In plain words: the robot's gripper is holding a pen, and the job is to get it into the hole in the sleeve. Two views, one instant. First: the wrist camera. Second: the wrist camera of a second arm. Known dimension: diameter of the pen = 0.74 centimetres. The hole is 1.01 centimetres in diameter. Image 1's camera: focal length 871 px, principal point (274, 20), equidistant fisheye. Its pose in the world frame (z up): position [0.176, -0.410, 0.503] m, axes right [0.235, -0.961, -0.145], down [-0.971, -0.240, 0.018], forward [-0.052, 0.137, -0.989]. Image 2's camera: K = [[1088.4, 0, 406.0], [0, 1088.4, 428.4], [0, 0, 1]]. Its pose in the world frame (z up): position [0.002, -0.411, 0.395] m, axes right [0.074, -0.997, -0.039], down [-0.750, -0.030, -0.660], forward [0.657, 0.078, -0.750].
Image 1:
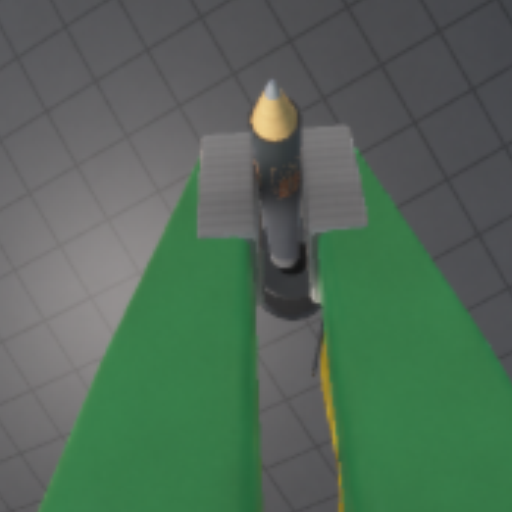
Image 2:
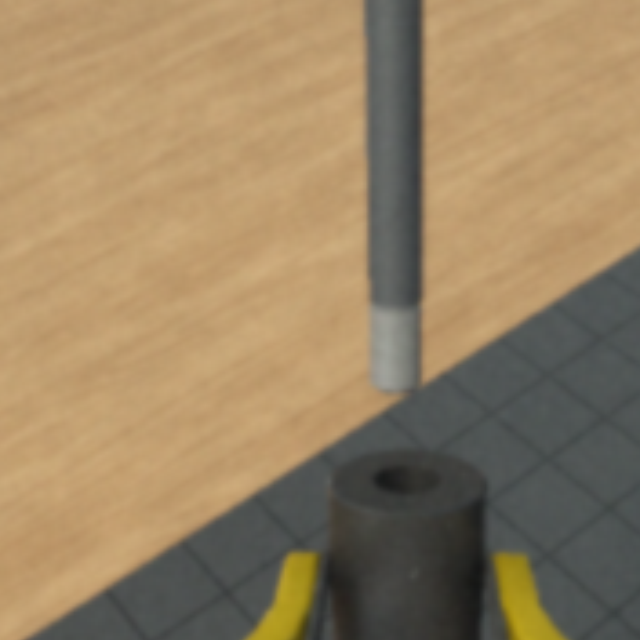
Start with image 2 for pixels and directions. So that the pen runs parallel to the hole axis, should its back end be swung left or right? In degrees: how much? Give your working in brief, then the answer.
Leading end at (396, 387)
30 mm back along its center line: (394, 170)
If it were straight, that would be at (394, 170)
The difference has a component of 0.0 px left
At about 7.71 px/mm, that's 0.0 / 7.71 = 0.0 mm
Its back end leans asin(0.0 / 30) = 0° that way
Answer: 0°
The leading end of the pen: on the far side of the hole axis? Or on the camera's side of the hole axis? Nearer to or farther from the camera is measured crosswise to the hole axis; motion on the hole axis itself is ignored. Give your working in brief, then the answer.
Leading end at (396, 387), hole at (407, 479)
Gap along the axis ≈ 15.0 mm
Pushed straight in, it lands at (396, 485)
Its miss has a component of 5.6 px towards the camera
Scale that way ≈ 2.86 px/mm
Offset = 5.6 / 2.86 = 2.0 mm
Answer: Camera's side
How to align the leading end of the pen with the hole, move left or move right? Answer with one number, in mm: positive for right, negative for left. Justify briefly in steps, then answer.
Leading end at (396, 387), hole at (407, 479)
Gap along the axis ≈ 15.0 mm
Pushed straight in, it lands at (396, 485)
Its miss has a component of 10.5 px left
Scale that way ≈ 6.85 px/mm
Offset = 10.5 / 6.85 = 1.5 mm
Answer: 1.5
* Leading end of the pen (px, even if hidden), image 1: (284, 254)
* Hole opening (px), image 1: (292, 257)
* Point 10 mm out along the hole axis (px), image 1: (291, 251)
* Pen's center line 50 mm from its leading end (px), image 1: (281, 214)
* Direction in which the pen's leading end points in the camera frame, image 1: [0.02, 0.42, 0.91]
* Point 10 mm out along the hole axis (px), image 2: (407, 415)
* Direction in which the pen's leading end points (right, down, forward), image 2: [0.00, 0.93, 0.37]
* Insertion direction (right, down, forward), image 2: [0.00, 0.93, 0.37]
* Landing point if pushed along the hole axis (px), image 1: (285, 263)
